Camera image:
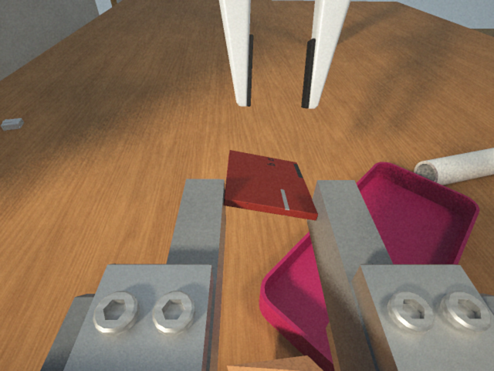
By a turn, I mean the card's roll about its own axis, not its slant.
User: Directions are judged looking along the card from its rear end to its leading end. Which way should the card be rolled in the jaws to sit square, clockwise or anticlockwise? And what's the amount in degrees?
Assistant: 11° anticlockwise
